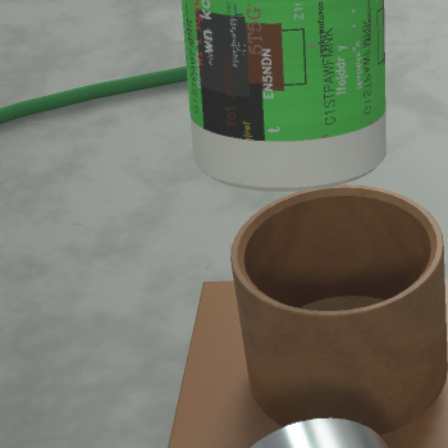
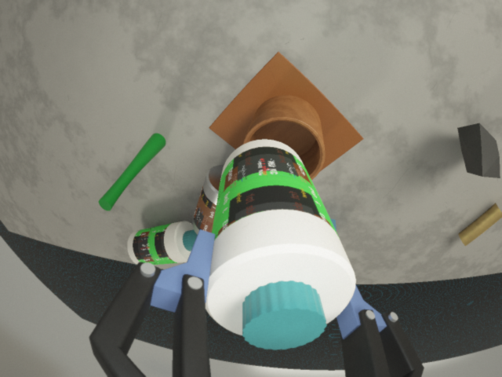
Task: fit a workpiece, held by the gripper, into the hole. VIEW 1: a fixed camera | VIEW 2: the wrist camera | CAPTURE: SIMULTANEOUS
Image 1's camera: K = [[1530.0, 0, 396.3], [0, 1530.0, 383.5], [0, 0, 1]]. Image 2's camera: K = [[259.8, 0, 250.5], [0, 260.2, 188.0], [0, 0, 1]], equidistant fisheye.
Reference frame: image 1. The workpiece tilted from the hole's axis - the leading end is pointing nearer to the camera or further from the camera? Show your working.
If it were straight, the workpiece would be seen about 56° from end-on
It's seen about 71° from end-on
Its rear end leans 71 - 56 = 15° further from the camera, so its leading end points nearer to the camera
Final answer: nearer
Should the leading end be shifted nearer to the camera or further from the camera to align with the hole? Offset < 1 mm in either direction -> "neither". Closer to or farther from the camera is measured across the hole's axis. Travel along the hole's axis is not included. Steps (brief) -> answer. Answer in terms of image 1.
Image 1: leading end at [290, 159], hole at [336, 246]
Image 2: leading end at [263, 178], hole at [283, 155]
Let g be the gap along the axis, d the offset away from image 1's camera, and s the offset to the right in image 1
s ≈ -12.0 mm
In image 1 it looks 28.2 mm out along the axis: 0.79 g + 0.61 d + 0.01 s = 28.2
In image 2 it looks 17.7 mm out along the axis: 0.52 g - 0.73 d + 0.43 s = 17.7
Solving: g = 38.7 mm, d = -3.7 mm
Final answer: further
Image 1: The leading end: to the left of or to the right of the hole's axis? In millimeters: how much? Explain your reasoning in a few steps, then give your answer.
Leading end at [290, 159], hole at [336, 246]
Gap along the axis ≈ 38.5 mm
Pushed straight in, it lands at [301, 256]
Its miss has a component of 36.3 px to the left
Scale that way ≈ 3.03 px/mm
Offset = 36.3 / 3.03 = 12.0 mm
Final answer: 12.0 mm left
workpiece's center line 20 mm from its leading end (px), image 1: [287, 97]
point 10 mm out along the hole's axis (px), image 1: [334, 222]
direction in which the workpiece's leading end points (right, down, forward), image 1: [0.01, 0.88, 0.47]
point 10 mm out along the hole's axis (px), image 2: [282, 162]
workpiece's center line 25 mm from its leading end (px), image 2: [266, 195]
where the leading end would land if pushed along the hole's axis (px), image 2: [269, 151]
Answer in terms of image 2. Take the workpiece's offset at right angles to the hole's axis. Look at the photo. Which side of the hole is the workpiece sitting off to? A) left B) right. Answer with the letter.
A
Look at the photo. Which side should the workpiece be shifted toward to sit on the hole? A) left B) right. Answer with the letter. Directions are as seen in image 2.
B
